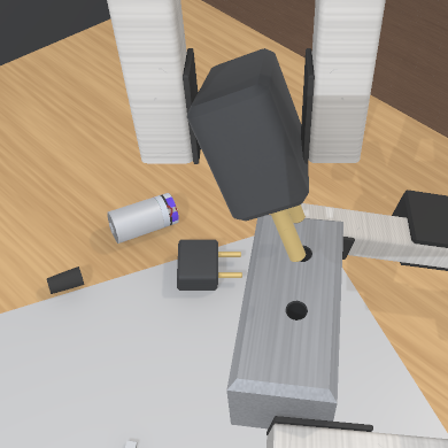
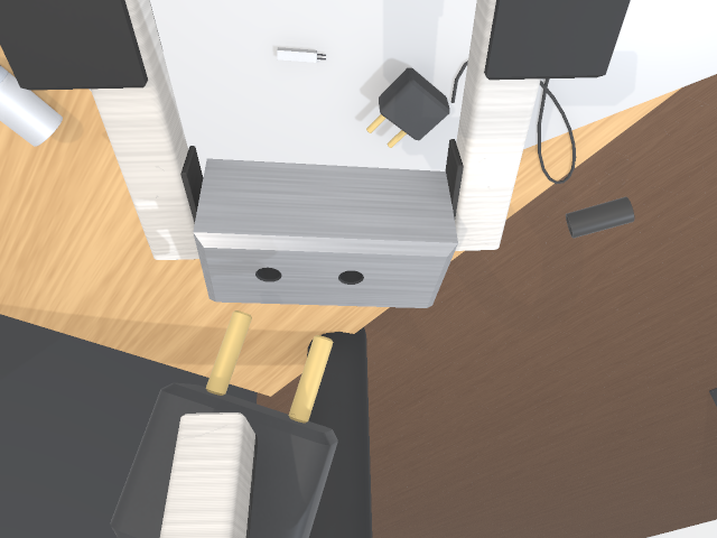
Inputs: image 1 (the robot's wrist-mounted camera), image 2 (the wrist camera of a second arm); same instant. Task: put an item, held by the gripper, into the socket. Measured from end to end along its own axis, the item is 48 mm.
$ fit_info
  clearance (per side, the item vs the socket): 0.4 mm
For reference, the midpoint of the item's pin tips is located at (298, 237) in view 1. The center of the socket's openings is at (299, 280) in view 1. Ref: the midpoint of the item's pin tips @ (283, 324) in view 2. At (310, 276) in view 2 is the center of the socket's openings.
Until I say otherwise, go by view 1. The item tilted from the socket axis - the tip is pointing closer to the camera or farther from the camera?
closer

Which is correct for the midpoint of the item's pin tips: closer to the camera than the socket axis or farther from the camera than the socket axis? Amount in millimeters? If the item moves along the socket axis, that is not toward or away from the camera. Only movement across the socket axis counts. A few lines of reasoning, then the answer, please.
View 1: tip at (298, 237), socket at (299, 280)
View 2: tip at (283, 324), socket at (310, 276)
Let g be the gap along the axis, d the offset away from view 1's camera, and s the offset to the right in view 1
s ≈ -1.1 mm
In view 1 it looks 11.4 mm out along the axis: 0.56 g + 0.83 d = 11.4
In view 2 it looks 10.8 mm out along the axis: 0.83 g + 0.01 d - 0.55 s = 10.8
Solving: g = 12.2 mm, d = 5.5 mm
Final answer: 5.5 mm farther

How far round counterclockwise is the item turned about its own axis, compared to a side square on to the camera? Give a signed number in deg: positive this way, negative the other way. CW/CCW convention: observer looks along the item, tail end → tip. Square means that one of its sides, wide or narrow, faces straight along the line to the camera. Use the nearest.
-12

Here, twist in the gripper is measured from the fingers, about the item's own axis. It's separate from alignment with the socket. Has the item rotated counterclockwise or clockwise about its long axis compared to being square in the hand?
clockwise

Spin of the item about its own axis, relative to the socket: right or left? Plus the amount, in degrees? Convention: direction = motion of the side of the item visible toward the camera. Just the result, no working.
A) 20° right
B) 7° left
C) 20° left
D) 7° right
D

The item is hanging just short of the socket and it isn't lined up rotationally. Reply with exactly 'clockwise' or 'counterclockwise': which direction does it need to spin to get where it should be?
clockwise

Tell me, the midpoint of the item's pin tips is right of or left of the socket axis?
left

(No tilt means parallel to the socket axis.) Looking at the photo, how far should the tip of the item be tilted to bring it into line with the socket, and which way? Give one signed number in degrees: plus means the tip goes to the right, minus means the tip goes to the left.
-22°
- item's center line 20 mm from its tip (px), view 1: (273, 175)
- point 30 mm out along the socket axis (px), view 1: (304, 210)
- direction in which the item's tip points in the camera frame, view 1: [0.34, 0.85, 0.40]
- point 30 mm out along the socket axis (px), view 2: (306, 401)
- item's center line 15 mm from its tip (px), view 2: (260, 391)
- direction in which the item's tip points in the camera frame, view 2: [0.29, -0.93, 0.21]
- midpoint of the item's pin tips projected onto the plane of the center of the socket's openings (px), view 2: (286, 278)
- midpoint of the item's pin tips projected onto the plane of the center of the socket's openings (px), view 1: (296, 264)
